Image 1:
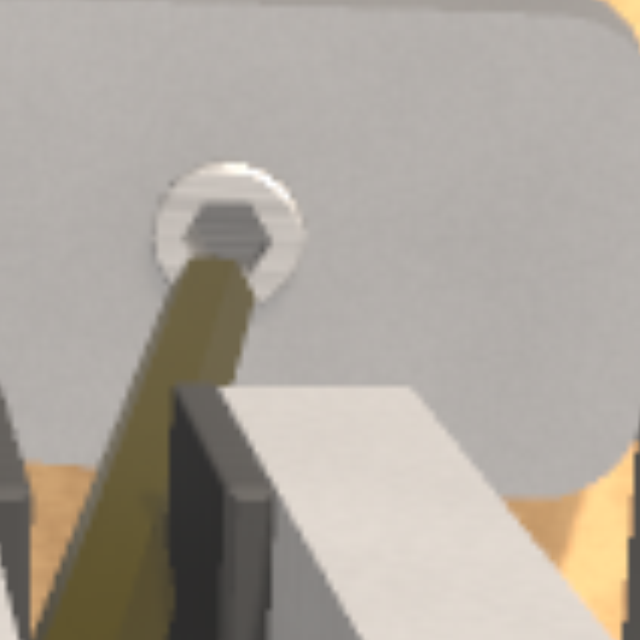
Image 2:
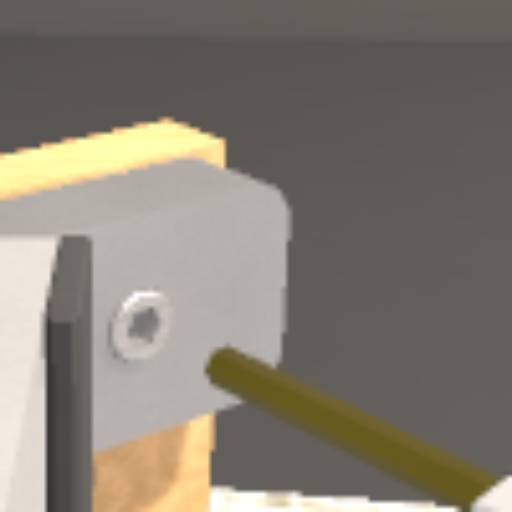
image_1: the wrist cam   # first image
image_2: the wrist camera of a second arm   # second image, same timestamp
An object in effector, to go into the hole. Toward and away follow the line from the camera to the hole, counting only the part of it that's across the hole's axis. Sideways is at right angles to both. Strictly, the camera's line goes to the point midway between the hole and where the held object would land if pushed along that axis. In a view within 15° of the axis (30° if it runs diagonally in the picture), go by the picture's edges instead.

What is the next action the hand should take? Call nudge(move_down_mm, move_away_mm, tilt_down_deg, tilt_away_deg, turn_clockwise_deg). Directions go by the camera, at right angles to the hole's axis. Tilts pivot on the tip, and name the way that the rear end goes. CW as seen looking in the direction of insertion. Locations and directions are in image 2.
nudge(0.1, -0.2, 0, 0, 0)
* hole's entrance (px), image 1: [226, 240]
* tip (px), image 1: [211, 293]
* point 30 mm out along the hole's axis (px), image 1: [193, 340]
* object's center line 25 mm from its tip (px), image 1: [180, 389]
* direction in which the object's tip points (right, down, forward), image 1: [0.23, -0.21, 0.95]
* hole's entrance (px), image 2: [143, 327]
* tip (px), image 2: [218, 364]
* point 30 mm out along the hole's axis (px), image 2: [277, 395]
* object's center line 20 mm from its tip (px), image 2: [313, 411]
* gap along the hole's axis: 17 mm
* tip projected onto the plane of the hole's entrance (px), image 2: [144, 327]
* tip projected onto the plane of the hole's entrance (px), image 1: [229, 240]
